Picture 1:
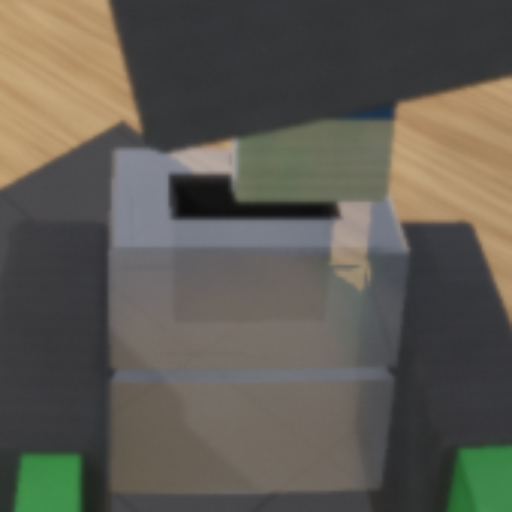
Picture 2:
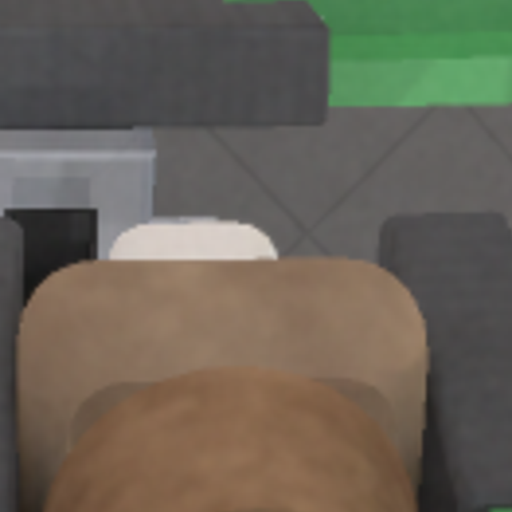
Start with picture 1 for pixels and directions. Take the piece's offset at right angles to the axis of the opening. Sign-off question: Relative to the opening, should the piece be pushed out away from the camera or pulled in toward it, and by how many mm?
Out away from the camera, 9 mm
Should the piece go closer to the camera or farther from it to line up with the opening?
Farther
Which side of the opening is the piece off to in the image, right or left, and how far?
Right, 4 mm
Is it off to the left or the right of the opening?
right
